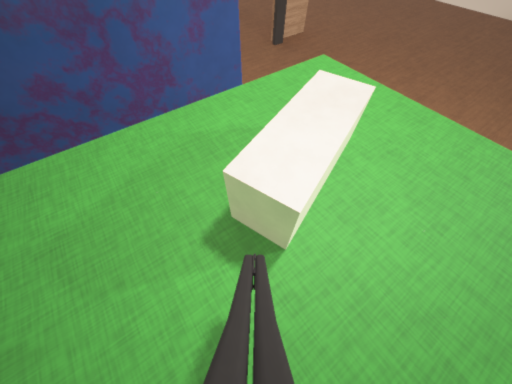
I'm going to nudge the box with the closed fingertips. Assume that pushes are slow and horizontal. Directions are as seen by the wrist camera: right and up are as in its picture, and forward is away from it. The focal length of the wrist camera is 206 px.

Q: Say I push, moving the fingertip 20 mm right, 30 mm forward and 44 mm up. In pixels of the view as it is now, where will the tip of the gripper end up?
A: (283, 183)

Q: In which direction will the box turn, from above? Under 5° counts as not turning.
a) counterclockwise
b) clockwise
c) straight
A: c
